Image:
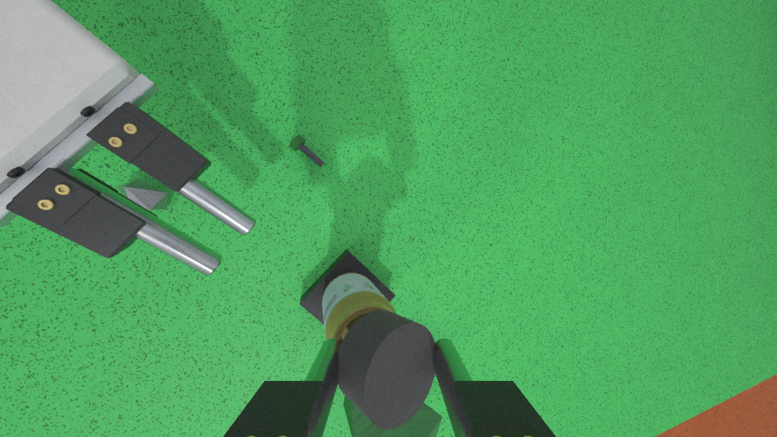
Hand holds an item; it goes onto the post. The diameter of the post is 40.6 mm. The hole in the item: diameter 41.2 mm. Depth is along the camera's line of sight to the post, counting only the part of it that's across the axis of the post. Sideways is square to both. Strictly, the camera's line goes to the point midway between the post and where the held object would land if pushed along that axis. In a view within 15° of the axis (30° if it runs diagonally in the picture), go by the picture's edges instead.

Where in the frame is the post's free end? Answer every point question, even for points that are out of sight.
[369, 342]
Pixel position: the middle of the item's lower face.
[373, 353]
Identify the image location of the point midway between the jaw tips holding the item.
[388, 356]
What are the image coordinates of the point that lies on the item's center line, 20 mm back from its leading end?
[400, 371]
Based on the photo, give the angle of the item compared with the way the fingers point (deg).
40°
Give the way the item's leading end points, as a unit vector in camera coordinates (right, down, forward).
[-0.64, 0.00, 0.77]
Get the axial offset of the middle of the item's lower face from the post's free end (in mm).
11.9 mm
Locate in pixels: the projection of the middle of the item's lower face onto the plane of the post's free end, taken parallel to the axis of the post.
[369, 342]
